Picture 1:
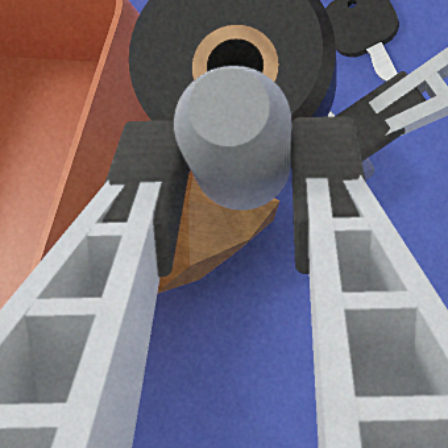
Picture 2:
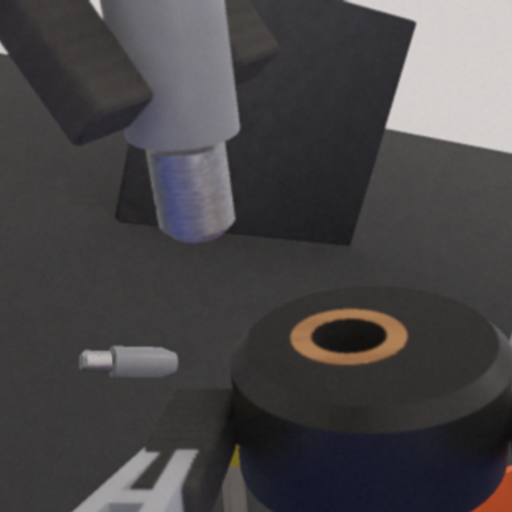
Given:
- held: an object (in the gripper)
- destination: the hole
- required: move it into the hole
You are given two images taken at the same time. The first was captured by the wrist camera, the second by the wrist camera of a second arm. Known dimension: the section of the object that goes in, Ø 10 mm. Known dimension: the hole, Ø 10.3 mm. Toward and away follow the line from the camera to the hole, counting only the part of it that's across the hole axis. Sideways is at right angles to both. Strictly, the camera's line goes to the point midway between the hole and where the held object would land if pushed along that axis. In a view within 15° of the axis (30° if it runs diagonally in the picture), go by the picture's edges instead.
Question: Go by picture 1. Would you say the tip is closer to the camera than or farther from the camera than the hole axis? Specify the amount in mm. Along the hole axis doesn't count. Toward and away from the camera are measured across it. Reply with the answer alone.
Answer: Closer, 21.9 mm
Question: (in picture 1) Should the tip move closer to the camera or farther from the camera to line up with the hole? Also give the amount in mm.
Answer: Farther, 21.9 mm
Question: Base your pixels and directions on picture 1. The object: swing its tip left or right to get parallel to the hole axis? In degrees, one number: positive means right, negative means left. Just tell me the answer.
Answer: +3
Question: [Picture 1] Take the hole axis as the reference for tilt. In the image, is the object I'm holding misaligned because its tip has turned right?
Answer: No
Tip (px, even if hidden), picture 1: x=246, y=179
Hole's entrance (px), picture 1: x=235, y=65
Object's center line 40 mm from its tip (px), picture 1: x=231, y=115
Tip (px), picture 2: x=198, y=231
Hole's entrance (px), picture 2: x=349, y=335
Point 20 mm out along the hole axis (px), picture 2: x=345, y=191
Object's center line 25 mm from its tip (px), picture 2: x=169, y=43
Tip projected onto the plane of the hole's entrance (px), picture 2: x=206, y=302
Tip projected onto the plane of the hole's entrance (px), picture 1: x=253, y=191
